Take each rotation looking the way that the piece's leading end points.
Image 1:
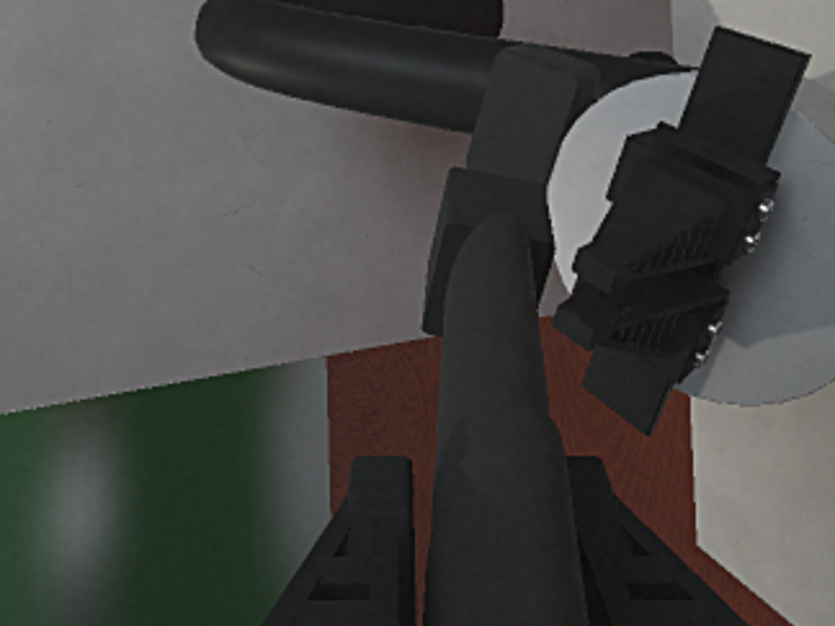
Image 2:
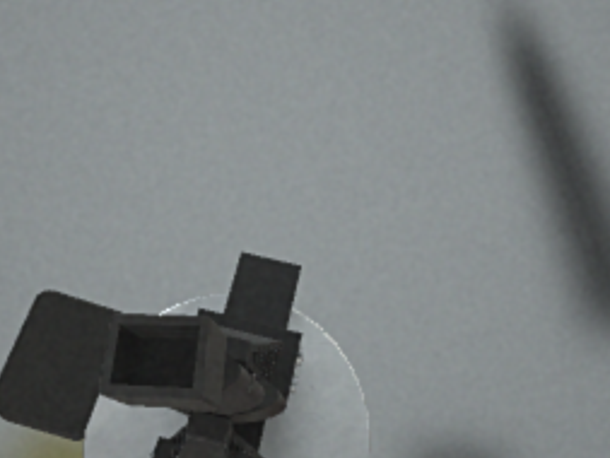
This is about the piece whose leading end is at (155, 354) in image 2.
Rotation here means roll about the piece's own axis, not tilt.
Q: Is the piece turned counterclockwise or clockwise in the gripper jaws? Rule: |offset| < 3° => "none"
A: clockwise
